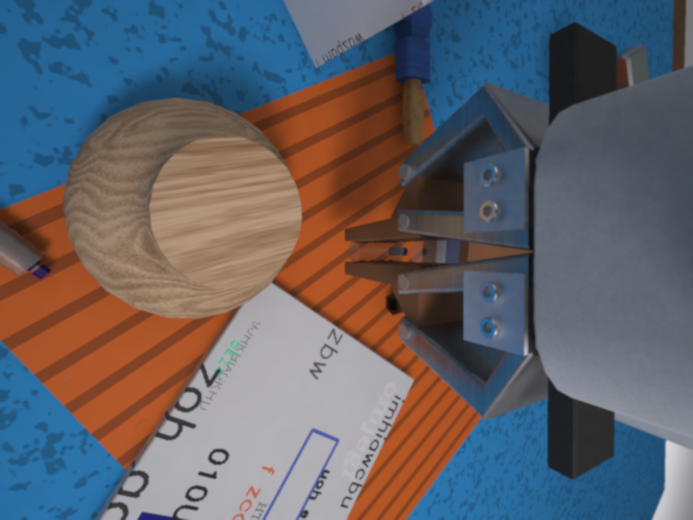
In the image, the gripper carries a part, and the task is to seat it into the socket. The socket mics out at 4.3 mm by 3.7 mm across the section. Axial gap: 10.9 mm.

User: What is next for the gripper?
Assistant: It's lined up and straight, so guide it straight in.
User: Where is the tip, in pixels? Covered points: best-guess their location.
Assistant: (405, 251)
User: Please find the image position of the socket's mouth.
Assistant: (424, 251)
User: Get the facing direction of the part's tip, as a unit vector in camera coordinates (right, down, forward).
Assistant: [0.86, -0.01, 0.51]
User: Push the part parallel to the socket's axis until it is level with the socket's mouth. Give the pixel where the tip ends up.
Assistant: (424, 251)
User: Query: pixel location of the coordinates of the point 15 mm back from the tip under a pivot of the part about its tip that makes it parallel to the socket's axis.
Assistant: (376, 251)
